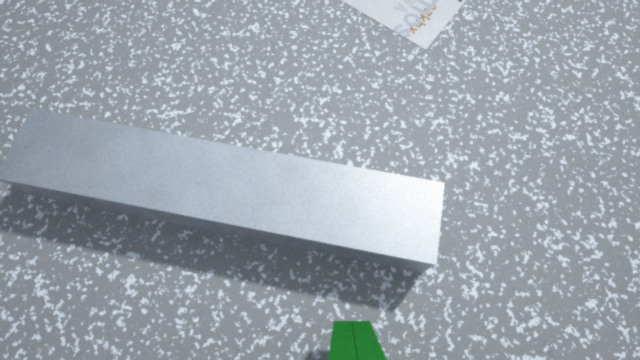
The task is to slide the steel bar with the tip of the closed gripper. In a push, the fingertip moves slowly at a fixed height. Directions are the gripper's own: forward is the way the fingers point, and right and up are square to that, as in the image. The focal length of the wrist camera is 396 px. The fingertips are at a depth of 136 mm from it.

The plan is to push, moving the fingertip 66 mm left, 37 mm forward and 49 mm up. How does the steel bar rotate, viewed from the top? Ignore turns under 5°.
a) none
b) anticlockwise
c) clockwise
a
